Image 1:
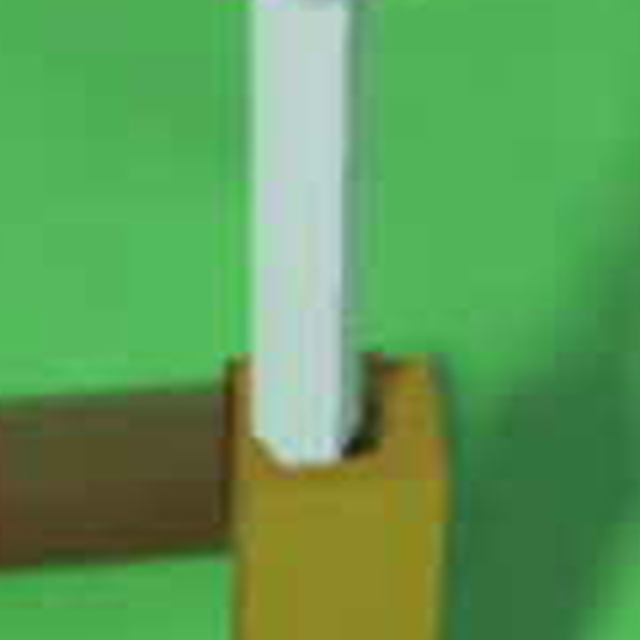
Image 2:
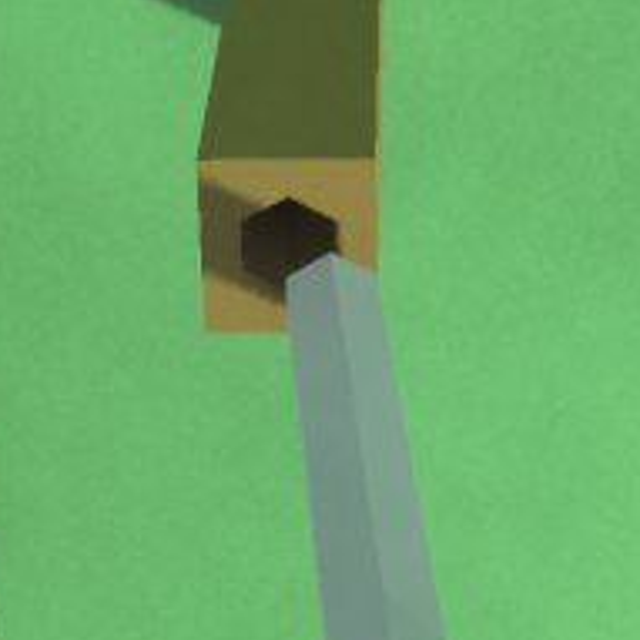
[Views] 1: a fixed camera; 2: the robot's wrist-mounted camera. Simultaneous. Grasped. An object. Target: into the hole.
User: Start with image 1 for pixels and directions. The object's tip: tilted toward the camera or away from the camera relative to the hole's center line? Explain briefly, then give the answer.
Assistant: If it were straight, the object would be seen about 46° from end-on
It's seen about 41° from end-on
Its rear end leans 46 - 41 = 5° toward the camera, so its tip points away from the camera
So: Away

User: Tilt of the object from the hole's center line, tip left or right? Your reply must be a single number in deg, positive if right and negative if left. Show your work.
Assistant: Tip at [305, 429]
30 mm back along its center line: [309, 137]
If it were straight, that would be at [320, 108]
The difference has a component of 9.3 px left
At about 14.55 px/mm, that's 9.3 / 14.55 = 0.6 mm
Its rear end leans asin(0.6 / 30) = 1° that way, so its tip points right
So: 1

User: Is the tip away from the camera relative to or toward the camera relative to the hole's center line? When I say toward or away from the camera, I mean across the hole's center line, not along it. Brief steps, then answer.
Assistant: Image 1: tip at [305, 429], hole at [340, 420]
Image 2: tip at [331, 296], hole at [288, 247]
Let g be the gap along the axis, d the offset away from image 1's camera, and s the offset to the right in image 1
s ≈ -2.5 mm
In image 1 it looks -0.7 mm out along the axis: 0.73 g + 0.69 d = -0.7
In image 2 it looks 3.5 mm across the axis (right is positive): -1.0 d + 0.01 s = 3.5
Solving: g = 2.4 mm, d = -3.5 mm
So: Toward

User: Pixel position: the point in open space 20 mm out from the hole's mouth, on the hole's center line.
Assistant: [351, 213]

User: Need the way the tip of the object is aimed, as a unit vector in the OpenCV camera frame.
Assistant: [-0.02, 0.79, 0.61]

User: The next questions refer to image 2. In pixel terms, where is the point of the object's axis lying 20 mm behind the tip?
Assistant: [353, 440]

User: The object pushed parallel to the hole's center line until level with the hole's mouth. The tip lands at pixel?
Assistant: [332, 282]

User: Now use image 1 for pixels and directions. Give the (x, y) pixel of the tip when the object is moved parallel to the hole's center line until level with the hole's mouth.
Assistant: [304, 452]

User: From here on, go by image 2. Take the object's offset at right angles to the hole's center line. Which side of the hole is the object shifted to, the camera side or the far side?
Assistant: The far side, 2.6 mm.
